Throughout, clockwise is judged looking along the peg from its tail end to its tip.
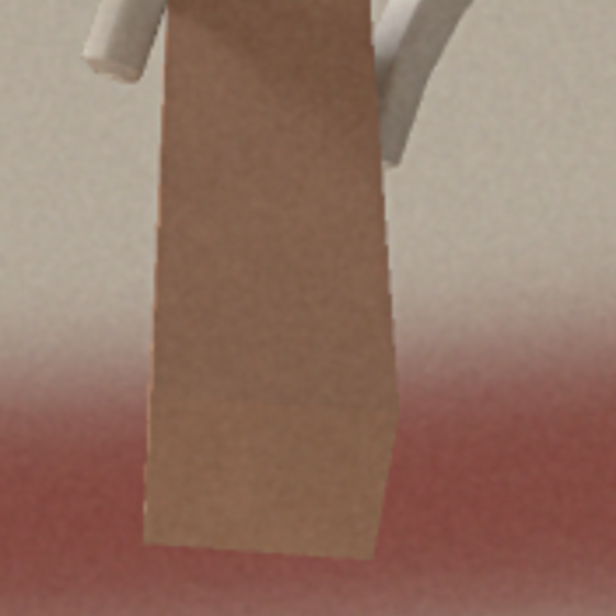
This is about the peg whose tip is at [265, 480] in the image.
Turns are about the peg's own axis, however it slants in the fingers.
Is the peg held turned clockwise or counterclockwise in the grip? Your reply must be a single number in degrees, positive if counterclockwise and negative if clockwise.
-26
